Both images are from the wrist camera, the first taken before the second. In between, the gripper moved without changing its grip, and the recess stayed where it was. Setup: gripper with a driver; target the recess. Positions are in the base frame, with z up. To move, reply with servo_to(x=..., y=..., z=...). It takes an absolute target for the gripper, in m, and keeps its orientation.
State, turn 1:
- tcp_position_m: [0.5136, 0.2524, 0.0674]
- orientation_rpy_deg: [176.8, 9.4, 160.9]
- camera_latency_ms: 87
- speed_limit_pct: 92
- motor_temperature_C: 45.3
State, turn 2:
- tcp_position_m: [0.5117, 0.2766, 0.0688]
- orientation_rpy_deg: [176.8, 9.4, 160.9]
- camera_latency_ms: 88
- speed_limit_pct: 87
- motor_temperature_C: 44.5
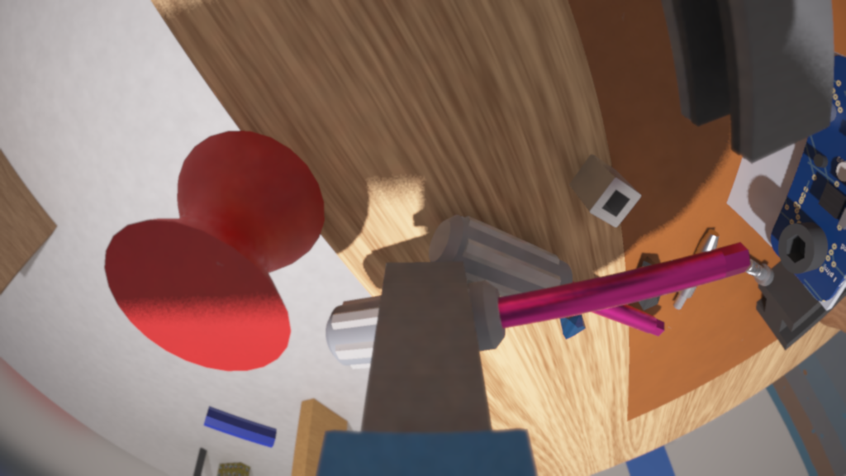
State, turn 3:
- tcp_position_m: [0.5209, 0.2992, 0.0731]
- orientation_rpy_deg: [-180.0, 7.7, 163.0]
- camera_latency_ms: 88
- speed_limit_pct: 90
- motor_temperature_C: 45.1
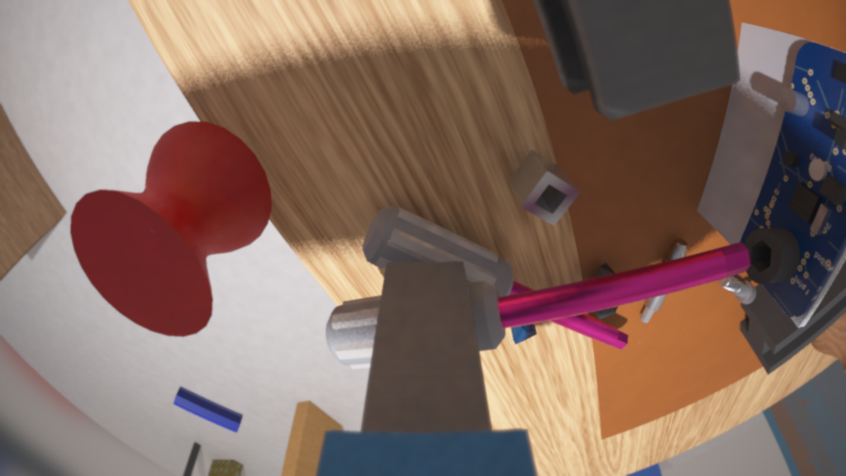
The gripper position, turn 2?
[0.5117, 0.2766, 0.0688]
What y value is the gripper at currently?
0.2992
